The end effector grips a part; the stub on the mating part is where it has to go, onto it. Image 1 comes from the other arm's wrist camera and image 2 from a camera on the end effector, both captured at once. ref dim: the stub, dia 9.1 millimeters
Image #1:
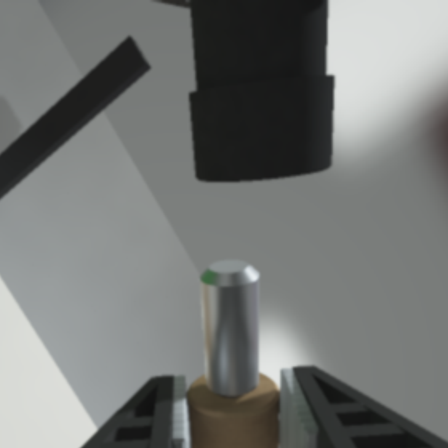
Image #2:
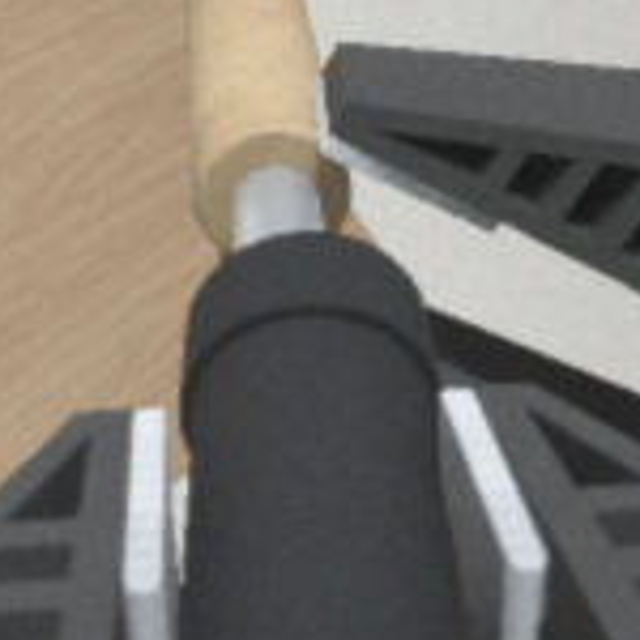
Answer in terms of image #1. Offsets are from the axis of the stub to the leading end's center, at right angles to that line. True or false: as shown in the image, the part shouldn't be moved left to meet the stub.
False

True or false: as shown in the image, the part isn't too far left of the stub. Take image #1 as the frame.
True

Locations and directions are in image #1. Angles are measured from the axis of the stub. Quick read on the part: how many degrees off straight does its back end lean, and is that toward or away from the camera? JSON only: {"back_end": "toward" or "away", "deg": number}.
{"back_end": "away", "deg": 3.4}

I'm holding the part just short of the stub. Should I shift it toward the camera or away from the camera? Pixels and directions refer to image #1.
I should shift it toward the camera.

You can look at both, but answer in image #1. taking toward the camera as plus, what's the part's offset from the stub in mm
-3 mm

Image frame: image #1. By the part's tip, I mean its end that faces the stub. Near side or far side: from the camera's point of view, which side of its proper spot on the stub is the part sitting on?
Far side
